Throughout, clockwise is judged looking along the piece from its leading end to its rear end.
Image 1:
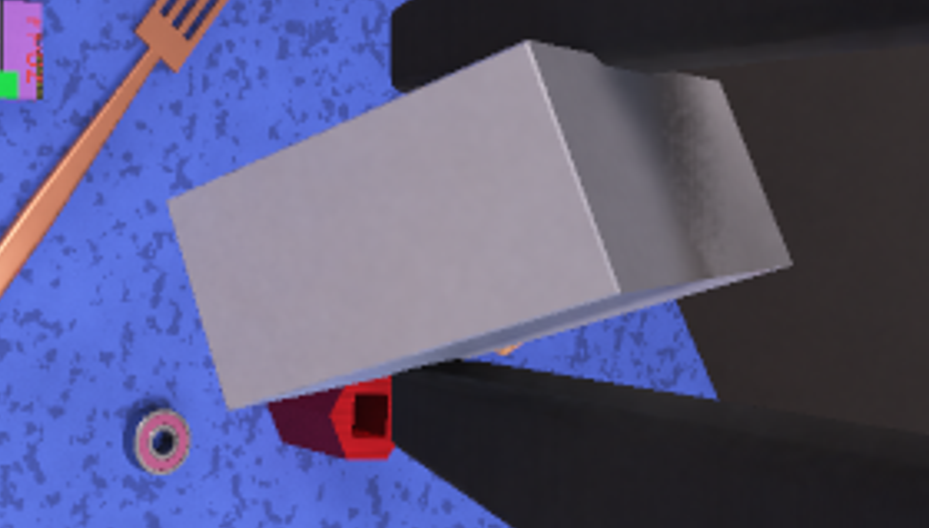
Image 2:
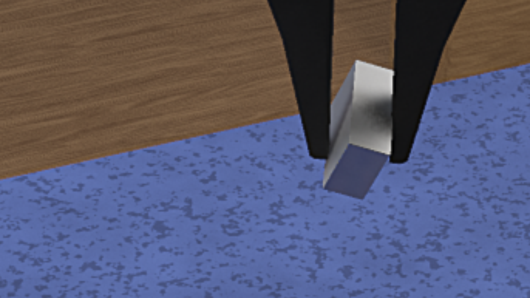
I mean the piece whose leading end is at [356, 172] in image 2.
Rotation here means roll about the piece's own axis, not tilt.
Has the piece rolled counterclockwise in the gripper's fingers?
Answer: No
